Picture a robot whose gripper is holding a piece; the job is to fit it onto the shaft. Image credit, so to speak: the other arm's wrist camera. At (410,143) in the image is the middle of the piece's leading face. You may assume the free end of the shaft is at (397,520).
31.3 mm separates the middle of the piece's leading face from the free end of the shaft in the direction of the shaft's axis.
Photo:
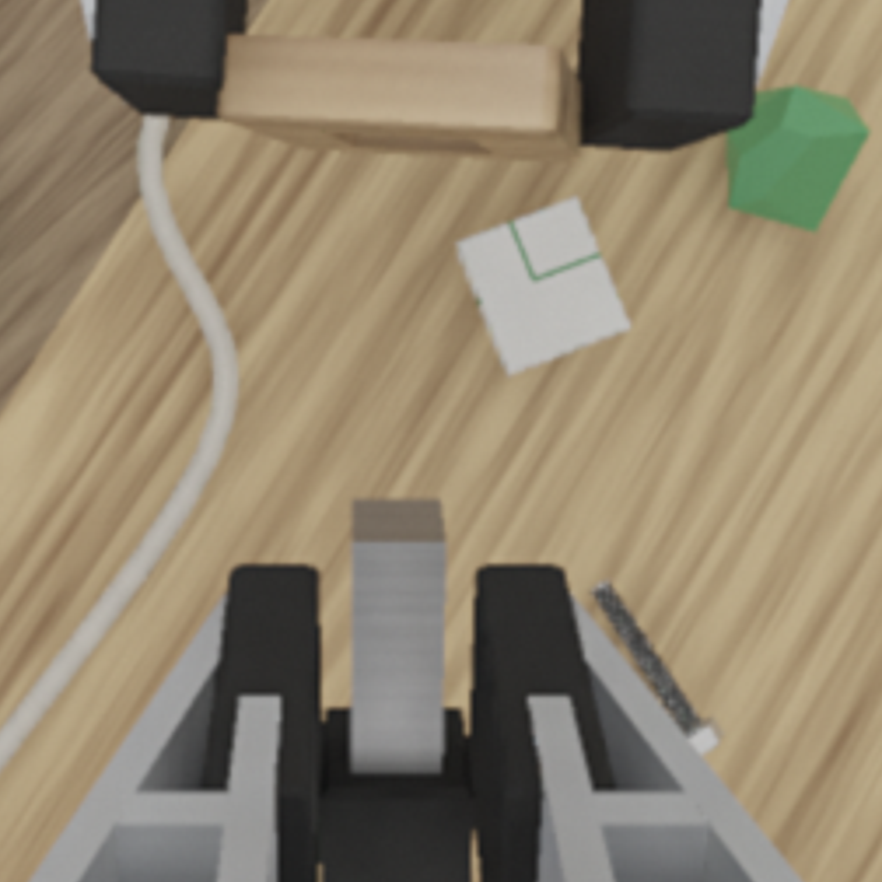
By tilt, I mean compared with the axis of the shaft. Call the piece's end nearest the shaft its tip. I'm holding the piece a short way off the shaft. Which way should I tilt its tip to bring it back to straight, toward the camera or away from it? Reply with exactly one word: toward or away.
away

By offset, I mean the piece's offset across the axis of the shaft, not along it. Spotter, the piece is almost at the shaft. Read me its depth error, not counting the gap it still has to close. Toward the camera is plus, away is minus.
+12.3 mm

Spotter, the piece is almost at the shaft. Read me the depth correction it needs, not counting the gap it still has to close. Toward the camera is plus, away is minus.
-12.3 mm

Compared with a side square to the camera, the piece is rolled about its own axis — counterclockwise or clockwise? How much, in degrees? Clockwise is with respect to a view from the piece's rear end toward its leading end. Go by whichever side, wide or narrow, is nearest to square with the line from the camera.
Clockwise, 11°

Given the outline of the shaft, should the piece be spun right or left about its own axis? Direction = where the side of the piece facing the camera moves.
Right

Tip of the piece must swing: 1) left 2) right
2

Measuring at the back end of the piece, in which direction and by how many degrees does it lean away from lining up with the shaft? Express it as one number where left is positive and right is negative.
-3°

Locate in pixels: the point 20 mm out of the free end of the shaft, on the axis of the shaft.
(400,261)

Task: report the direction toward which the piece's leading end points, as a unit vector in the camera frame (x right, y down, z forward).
[-0.07, 1.00, 0.01]

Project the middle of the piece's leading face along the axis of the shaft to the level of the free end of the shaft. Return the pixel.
(404,608)
